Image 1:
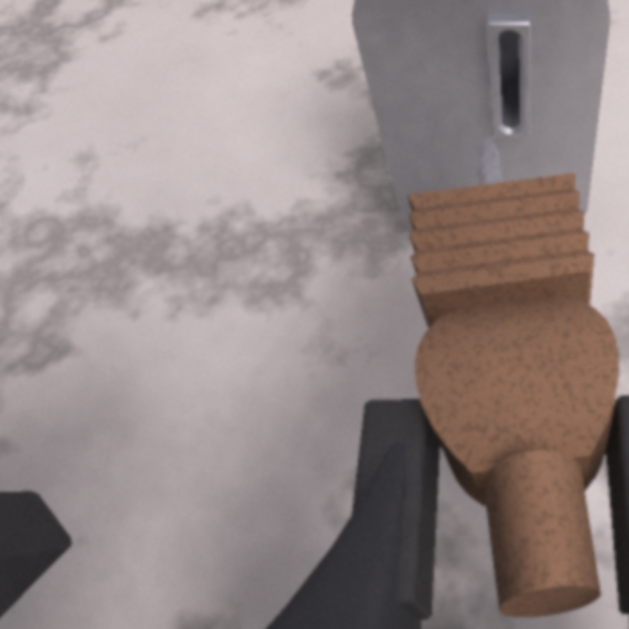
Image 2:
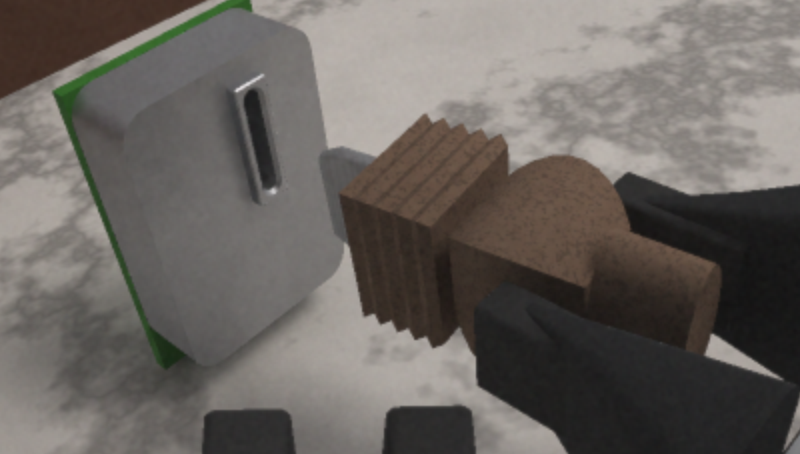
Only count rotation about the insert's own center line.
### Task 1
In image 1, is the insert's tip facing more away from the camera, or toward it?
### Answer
away
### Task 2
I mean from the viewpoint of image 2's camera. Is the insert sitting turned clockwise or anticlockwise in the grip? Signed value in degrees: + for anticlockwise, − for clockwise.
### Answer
2
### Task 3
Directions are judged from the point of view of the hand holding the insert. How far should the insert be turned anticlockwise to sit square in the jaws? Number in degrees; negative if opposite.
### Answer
-2
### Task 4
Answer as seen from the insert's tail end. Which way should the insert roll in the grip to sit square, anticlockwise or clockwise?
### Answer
clockwise
